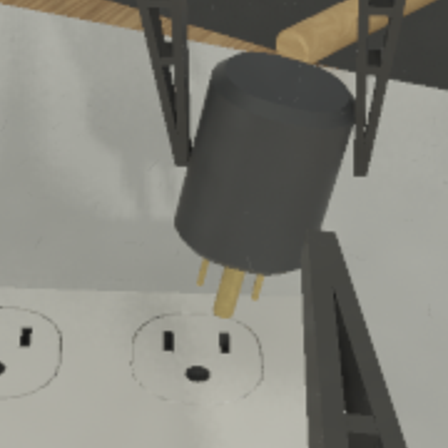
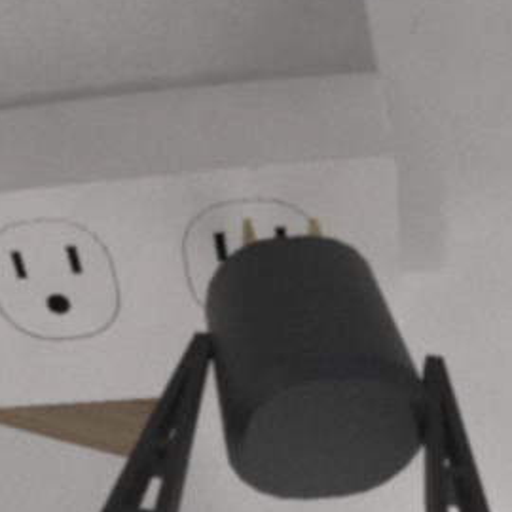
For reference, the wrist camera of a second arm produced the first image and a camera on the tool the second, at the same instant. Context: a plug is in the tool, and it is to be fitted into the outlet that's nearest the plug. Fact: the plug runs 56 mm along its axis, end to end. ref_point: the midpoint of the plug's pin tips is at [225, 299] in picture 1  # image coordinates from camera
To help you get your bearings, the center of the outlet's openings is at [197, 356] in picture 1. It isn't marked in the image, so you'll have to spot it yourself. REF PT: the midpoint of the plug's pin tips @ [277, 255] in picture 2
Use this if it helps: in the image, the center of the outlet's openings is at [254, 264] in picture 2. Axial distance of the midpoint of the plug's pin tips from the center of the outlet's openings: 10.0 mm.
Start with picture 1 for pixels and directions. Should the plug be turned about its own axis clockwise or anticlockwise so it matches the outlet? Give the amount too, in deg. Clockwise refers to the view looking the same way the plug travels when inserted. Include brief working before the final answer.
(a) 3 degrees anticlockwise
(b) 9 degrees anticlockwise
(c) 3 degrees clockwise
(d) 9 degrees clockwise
Across its leading end, its midline runs from [194, 290] to [256, 307]
Matched to the outlet, that would run from [194, 293] to [256, 304]
So it's rolled about 9° clockwise
=> b

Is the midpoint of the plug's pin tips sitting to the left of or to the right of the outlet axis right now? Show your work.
Leading end at [225, 299], outlet at [197, 356]
Gap along the axis ≈ 10.0 mm
Pushed straight in, it lands at [222, 334]
Its miss has a component of 23.5 px to the right
Scale that way ≈ 4.46 px/mm
Offset = 23.5 / 4.46 = 5.3 mm
=> right

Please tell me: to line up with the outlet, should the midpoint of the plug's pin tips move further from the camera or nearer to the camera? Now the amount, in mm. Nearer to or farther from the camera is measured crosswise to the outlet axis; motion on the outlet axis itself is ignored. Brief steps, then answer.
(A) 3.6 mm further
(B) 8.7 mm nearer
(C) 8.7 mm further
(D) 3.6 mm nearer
Picture 1: leading end at [225, 299], outlet at [197, 356]
Picture 2: leading end at [277, 255], outlet at [254, 264]
Let g be the gap along the axis, d the offset away from picture 1's camera, and s the offset to the right in picture 1
s ≈ 5.3 mm
In picture 1 it looks 13.2 mm out along the axis: 0.77 g + 0.64 d - 0.01 s = 13.2
In picture 2 it looks -2.1 mm out along the axis: 0.55 g - 0.83 d - 0.08 s = -2.1
Solving: g = 10.0 mm, d = 8.7 mm
=> B

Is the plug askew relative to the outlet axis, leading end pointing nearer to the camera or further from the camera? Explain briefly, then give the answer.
If it were straight, the plug would be seen about 53° from end-on
It's seen about 56° from end-on
Its back end leans 56 - 53 = 3° further from the camera, so its leading end points nearer to the camera
=> nearer
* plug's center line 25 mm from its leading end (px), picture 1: [252, 205]
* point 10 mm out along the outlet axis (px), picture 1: [199, 321]
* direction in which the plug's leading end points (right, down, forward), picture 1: [-0.22, 0.85, 0.47]
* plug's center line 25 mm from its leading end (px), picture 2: [297, 326]
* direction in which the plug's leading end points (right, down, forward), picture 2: [-0.23, -0.53, 0.81]
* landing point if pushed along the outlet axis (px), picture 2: [278, 229]

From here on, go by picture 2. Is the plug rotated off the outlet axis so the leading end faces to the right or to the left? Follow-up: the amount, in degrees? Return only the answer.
9 degrees left

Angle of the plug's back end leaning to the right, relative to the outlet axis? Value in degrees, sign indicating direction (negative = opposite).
+9
